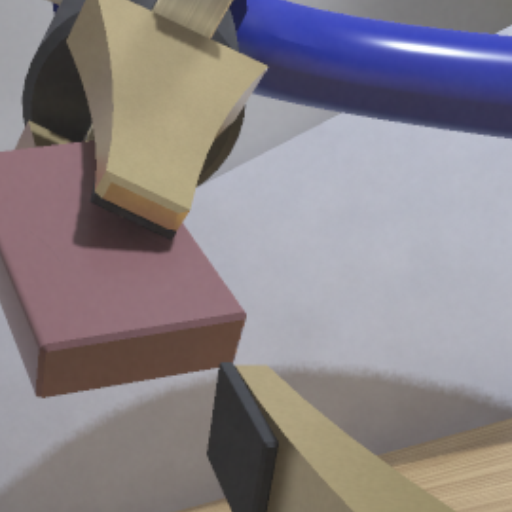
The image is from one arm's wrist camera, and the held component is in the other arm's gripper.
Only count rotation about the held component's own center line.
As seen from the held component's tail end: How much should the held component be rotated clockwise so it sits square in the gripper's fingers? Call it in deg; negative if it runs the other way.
-22
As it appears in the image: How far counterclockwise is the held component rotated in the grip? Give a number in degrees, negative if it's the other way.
+22
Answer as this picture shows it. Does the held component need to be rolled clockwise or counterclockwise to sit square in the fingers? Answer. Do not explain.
clockwise
